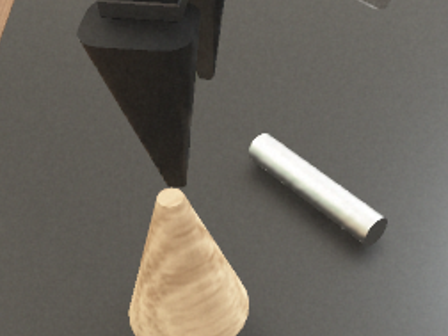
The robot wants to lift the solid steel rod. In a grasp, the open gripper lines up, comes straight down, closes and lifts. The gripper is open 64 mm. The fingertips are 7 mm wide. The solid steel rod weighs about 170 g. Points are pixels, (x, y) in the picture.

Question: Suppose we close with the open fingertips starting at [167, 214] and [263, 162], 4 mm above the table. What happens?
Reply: A finger hits the solid steel rod on the way in.
